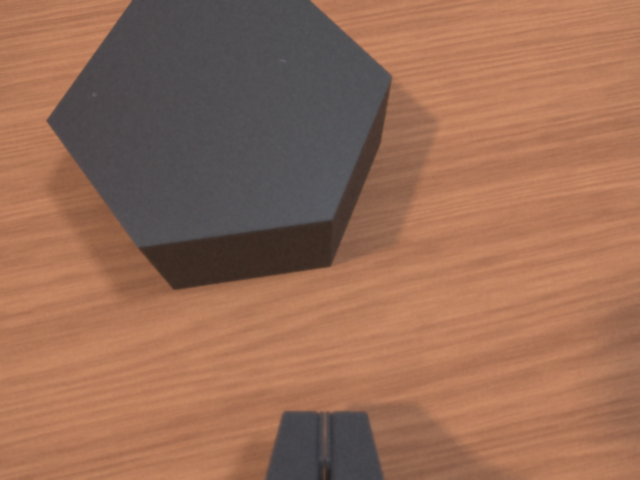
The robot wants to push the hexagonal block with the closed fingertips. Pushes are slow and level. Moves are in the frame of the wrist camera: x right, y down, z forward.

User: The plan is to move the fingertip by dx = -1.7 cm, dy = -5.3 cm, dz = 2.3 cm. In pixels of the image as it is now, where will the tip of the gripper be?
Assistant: (255, 197)

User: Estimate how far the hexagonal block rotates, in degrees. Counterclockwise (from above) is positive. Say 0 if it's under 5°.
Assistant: 0

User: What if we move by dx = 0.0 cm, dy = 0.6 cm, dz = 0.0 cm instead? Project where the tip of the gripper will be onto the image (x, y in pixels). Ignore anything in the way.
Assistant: (324, 472)

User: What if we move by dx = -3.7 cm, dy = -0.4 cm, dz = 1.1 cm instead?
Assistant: (161, 407)
